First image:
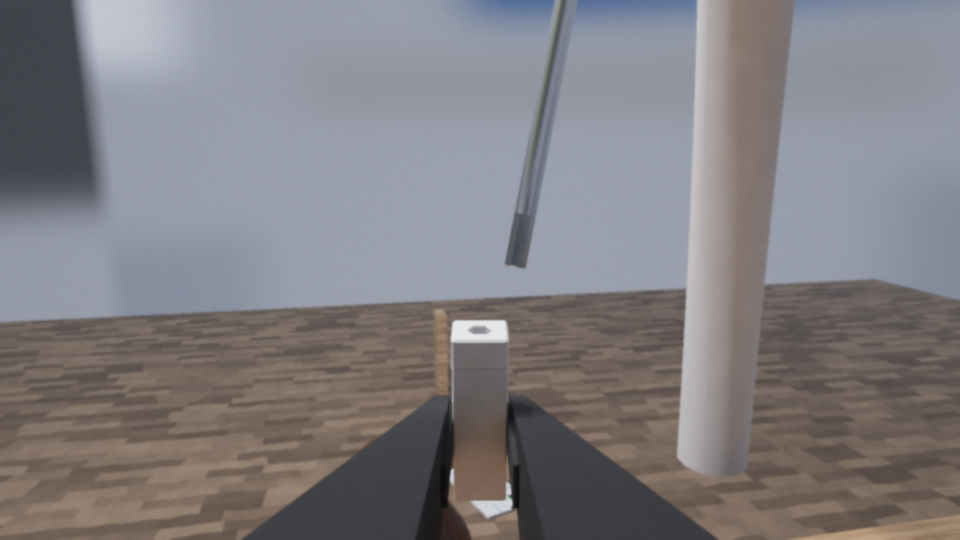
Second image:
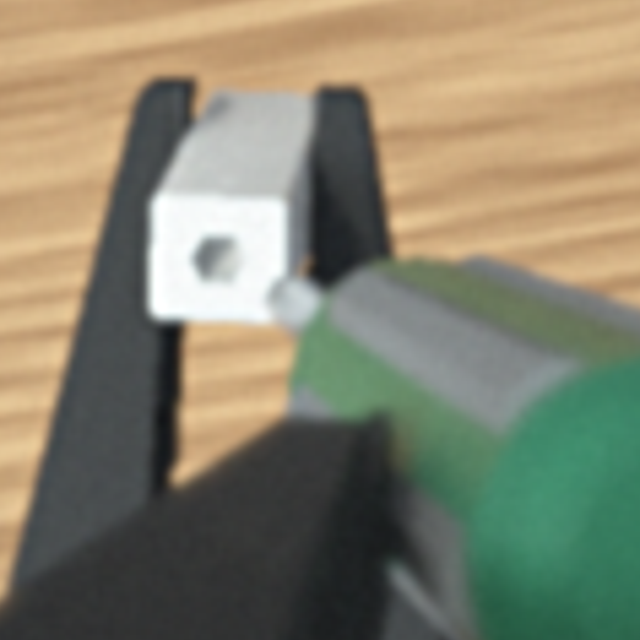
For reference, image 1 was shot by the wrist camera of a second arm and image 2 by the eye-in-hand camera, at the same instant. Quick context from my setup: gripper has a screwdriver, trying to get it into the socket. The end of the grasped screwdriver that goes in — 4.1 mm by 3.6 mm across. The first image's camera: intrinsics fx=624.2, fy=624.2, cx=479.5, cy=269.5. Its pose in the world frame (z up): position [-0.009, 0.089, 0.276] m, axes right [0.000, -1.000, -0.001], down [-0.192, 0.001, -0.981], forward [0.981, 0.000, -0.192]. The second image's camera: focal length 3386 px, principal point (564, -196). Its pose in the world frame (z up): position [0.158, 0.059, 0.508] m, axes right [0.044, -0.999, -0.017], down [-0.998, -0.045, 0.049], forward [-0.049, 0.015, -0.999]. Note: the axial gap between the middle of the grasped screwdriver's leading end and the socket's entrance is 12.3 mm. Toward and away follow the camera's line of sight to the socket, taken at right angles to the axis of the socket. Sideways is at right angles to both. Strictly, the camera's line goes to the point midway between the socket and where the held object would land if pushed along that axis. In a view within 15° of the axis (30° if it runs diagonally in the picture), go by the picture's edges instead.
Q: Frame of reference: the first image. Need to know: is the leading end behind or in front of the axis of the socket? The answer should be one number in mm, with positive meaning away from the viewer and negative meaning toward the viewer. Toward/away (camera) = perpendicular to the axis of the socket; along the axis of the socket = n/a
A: 1.2

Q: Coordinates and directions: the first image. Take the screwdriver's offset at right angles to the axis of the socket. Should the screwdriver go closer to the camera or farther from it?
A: Closer

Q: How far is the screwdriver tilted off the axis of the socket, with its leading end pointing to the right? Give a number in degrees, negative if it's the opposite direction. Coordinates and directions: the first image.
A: -10

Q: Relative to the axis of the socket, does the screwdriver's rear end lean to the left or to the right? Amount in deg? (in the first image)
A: right, 10°

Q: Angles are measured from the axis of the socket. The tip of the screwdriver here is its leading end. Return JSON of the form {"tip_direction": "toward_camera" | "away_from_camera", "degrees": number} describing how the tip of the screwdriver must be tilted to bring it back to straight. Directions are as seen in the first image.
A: {"tip_direction": "away_from_camera", "degrees": 15}

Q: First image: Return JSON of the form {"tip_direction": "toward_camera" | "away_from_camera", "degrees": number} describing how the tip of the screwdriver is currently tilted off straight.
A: {"tip_direction": "toward_camera", "degrees": 15}
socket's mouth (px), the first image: (480, 329)
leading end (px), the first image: (515, 267)
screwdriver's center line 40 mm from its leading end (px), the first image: (555, 55)
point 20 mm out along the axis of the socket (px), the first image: (480, 228)
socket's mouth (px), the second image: (219, 261)
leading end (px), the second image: (286, 299)
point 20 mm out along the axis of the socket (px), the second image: (186, 340)
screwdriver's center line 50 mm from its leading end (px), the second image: (364, 352)
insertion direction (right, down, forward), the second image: [0.02, -0.16, 0.99]
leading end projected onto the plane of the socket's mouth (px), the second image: (302, 252)
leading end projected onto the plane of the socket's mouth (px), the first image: (513, 327)
